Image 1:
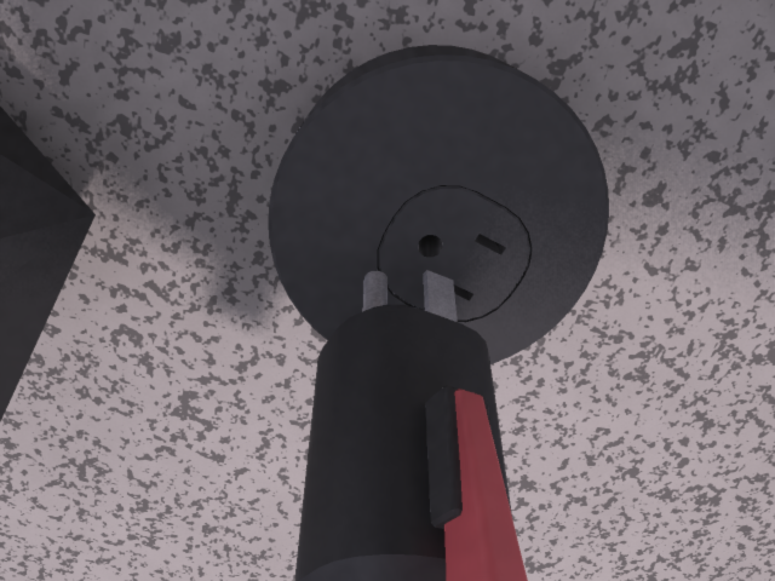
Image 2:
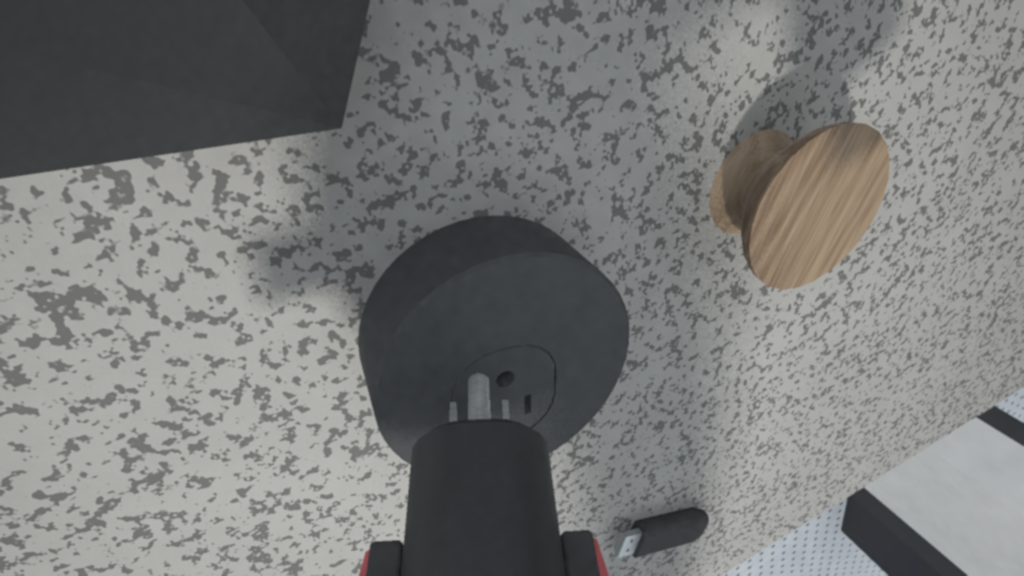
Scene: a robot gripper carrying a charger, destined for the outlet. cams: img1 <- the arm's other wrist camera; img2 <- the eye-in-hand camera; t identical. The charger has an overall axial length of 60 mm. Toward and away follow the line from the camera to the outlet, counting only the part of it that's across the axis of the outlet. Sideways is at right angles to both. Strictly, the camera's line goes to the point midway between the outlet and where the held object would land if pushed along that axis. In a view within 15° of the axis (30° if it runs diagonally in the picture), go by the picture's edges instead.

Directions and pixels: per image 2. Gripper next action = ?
Swing the charger's tail end 20° right and 3° closer to the camera, pivoting on its leading end. Move the charger 5.7 mm right and 10.7 mm farther from the camera. Then push it straight in.
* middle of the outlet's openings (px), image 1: (453, 258)
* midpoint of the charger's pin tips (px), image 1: (400, 286)
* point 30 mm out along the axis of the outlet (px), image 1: (473, 333)
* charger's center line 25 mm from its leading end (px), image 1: (402, 389)
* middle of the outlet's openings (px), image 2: (505, 396)
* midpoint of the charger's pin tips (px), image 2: (478, 394)
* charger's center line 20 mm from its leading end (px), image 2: (480, 469)
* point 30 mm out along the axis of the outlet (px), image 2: (556, 483)
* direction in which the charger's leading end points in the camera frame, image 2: [-0.06, -0.64, 0.76]
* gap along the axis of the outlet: 5.3 mm
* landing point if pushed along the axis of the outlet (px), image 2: (472, 381)
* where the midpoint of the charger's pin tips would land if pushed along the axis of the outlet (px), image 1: (400, 275)
